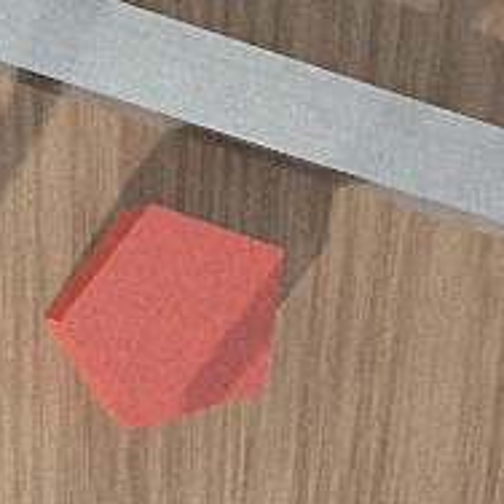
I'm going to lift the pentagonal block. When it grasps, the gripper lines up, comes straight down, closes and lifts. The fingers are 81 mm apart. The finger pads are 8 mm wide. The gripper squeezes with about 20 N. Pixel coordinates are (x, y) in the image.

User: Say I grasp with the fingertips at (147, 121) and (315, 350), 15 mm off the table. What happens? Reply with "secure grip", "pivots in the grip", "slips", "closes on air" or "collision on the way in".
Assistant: slips
